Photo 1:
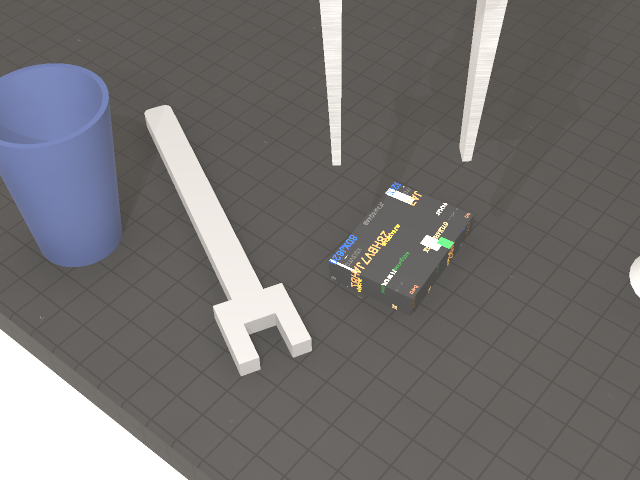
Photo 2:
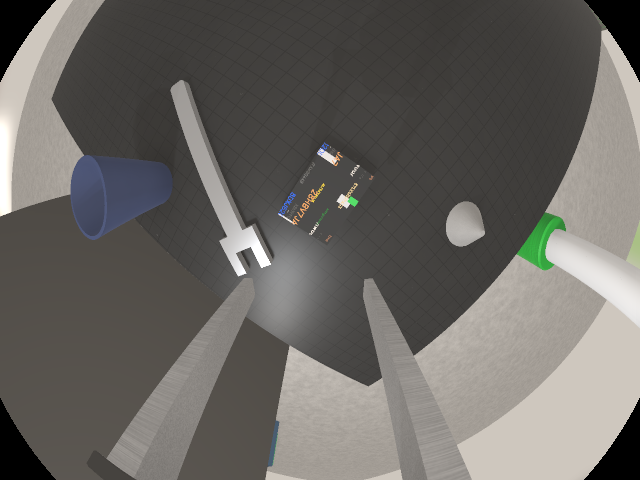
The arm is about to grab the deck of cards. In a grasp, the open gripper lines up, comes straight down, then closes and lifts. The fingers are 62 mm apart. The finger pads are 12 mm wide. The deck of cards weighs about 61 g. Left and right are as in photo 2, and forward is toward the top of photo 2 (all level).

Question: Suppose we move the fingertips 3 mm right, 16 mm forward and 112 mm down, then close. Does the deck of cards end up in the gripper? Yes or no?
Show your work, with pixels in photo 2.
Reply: Open fingertips: (287, 216) and (349, 216)
Their height above the table: 7 mm
Way in: a finger hits the deck of cards at (282, 217).
Answer: No

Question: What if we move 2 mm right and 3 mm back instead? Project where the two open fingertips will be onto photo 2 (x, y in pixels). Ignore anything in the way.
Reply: (258, 291) and (367, 292)

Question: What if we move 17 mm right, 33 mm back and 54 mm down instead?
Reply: (296, 290) and (370, 289)

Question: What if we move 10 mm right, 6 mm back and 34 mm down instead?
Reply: (281, 270) and (369, 270)

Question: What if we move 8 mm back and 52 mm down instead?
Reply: (273, 262) and (352, 262)

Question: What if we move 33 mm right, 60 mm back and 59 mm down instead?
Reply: (316, 311) and (383, 309)

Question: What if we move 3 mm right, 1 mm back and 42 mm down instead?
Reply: (273, 259) and (358, 259)

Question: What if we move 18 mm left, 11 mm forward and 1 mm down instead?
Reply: (222, 266) and (331, 267)

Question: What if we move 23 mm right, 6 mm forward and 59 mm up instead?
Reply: (268, 362) and (450, 352)
